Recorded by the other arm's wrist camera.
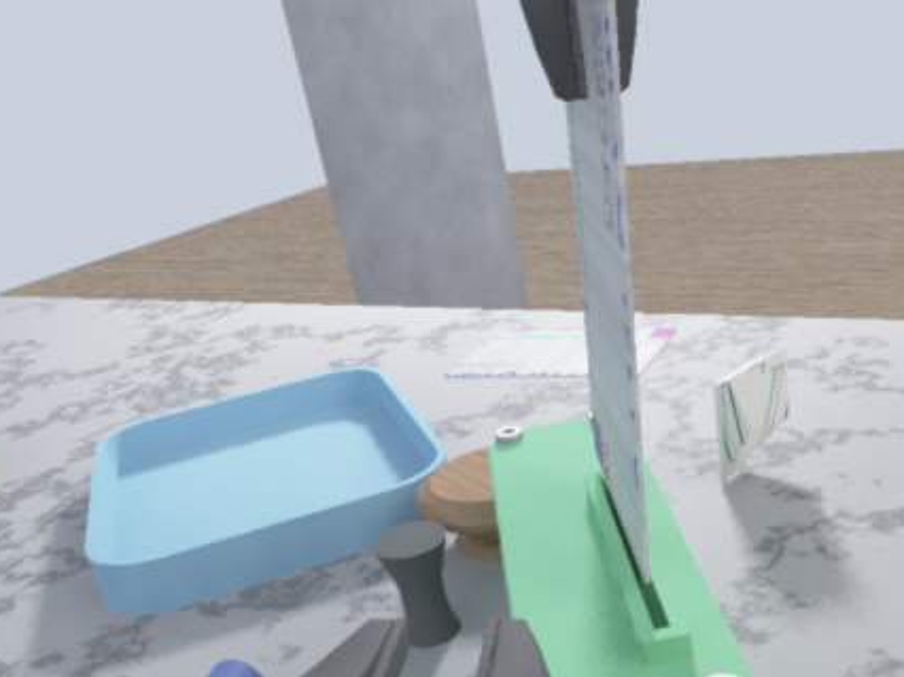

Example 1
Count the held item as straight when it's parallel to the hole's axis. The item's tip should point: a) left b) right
b

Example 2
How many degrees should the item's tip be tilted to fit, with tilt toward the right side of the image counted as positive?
4°

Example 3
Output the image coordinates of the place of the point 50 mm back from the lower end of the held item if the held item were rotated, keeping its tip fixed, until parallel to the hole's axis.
[579, 234]

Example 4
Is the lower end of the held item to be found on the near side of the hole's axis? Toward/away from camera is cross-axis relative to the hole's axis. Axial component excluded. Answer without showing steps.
no

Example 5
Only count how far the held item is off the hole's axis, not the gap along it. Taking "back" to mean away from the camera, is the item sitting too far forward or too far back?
too far back

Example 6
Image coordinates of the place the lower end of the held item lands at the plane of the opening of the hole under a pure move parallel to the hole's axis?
[620, 518]

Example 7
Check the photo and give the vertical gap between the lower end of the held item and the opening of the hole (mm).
2 mm

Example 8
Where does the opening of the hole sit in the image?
[629, 542]

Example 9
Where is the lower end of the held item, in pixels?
[619, 509]
